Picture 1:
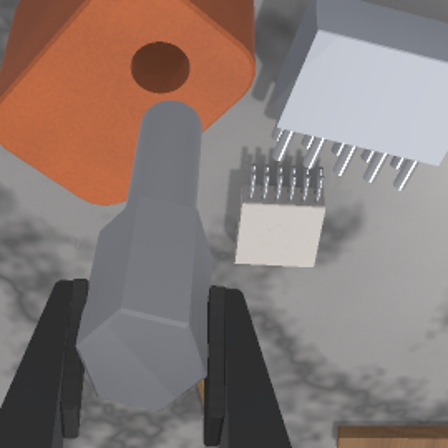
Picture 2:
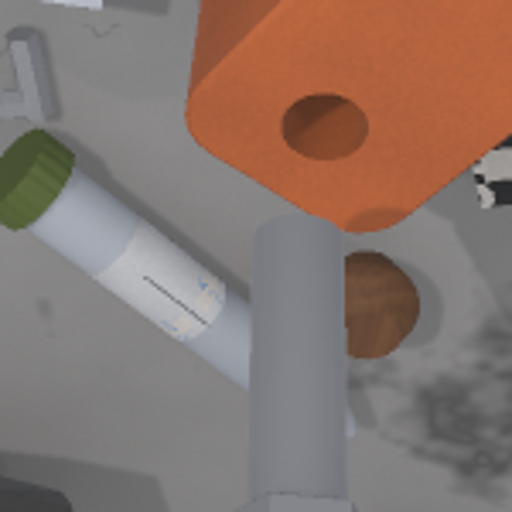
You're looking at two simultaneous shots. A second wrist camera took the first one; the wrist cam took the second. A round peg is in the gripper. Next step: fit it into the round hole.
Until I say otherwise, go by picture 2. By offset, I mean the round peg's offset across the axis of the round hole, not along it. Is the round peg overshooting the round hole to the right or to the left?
left
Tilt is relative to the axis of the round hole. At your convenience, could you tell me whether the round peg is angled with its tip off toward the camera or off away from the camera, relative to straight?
Toward
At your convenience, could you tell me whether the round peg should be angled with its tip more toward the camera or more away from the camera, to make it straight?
Away
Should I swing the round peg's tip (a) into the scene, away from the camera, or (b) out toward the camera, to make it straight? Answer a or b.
a
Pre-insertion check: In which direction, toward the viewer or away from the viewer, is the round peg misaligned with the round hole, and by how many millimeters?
Away from the viewer, 1.8 mm
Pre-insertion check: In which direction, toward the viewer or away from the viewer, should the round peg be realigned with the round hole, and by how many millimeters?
Toward the viewer, 1.8 mm
